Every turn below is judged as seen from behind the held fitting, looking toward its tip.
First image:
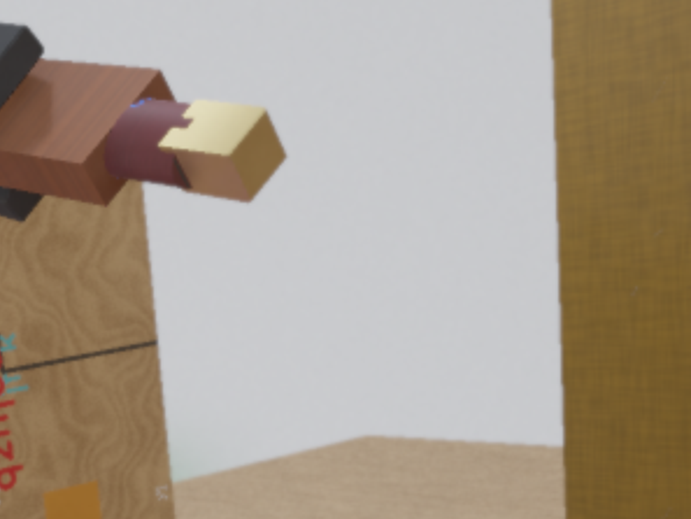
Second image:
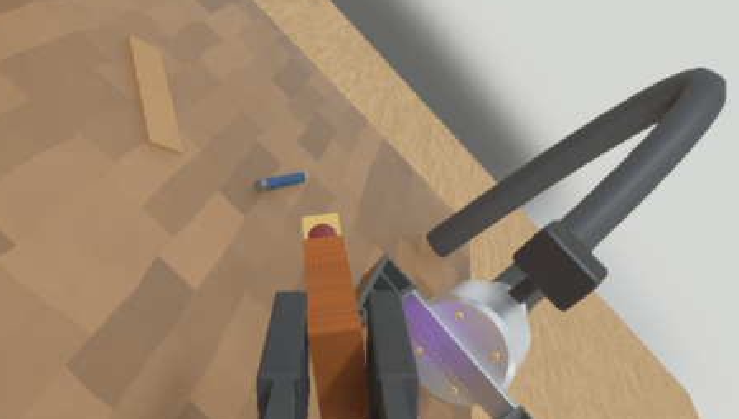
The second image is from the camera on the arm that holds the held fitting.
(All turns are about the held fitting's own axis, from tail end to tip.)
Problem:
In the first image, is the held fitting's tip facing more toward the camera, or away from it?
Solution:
Toward
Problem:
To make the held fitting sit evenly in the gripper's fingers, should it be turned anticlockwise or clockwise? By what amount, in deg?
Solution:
6° clockwise
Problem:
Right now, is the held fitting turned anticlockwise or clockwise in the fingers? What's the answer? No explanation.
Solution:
Anticlockwise
